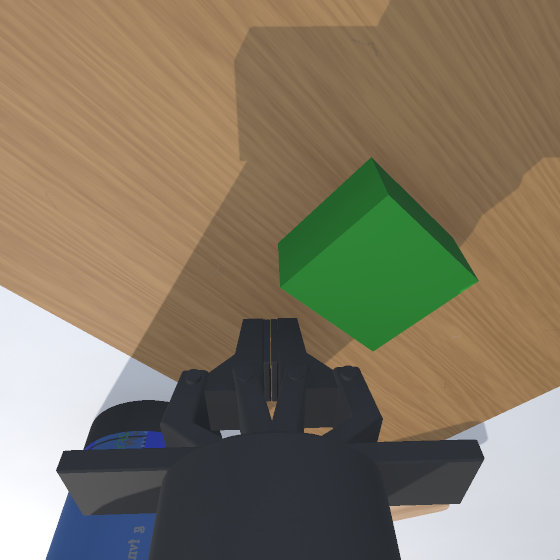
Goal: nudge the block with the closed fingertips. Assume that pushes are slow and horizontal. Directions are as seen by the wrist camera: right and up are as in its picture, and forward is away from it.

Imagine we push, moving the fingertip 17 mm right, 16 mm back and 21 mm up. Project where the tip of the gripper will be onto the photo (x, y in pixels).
[322, 277]

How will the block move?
It slides, and turns clockwise by about 10° (seen from above).
